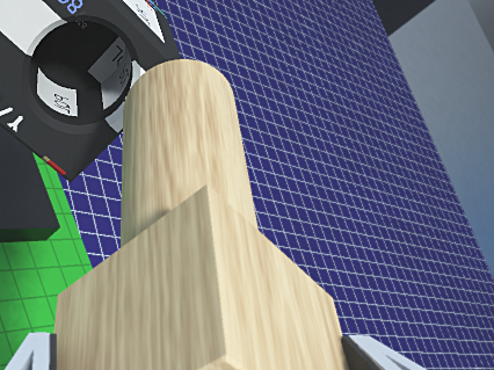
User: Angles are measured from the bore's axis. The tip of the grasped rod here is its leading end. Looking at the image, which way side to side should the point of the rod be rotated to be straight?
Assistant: Left

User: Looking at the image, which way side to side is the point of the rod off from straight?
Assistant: Right

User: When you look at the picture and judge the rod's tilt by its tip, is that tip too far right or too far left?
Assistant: The tip is too far right.

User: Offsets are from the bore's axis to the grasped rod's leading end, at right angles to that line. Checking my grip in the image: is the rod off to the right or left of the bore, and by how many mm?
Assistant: Right, 21.6 mm

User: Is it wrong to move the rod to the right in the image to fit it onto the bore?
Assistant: Yes

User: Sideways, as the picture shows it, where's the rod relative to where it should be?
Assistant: Too far right

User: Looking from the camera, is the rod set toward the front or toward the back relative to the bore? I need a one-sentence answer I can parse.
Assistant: It is set toward the back.

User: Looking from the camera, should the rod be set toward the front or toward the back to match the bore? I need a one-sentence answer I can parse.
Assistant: It should be set toward the front.

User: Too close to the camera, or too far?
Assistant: Too far.

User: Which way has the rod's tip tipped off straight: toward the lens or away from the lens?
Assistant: Toward the lens, by 5°.

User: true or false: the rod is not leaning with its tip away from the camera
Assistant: true
